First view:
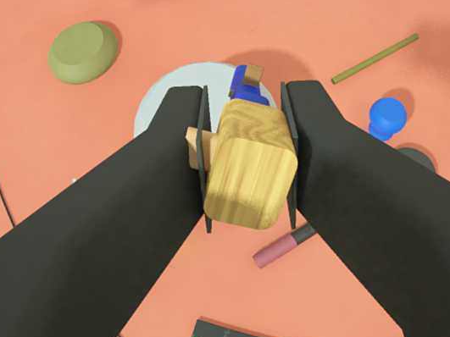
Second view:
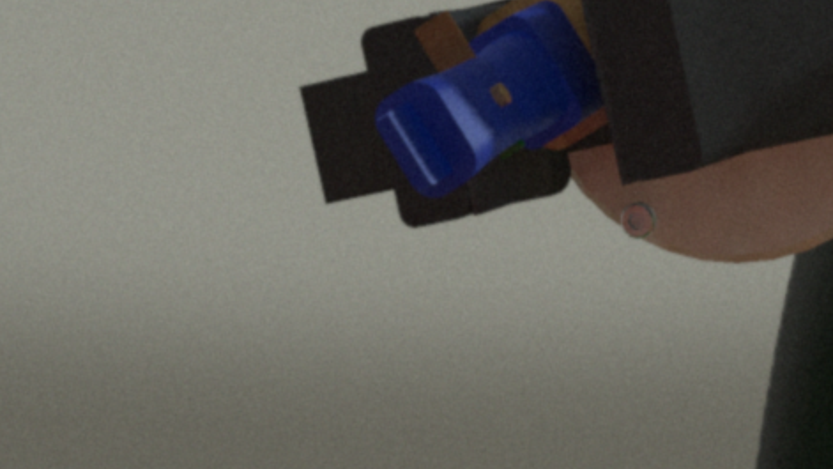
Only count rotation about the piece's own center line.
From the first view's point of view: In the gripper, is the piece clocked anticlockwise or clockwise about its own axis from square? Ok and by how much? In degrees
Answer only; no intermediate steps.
Clockwise, 18°
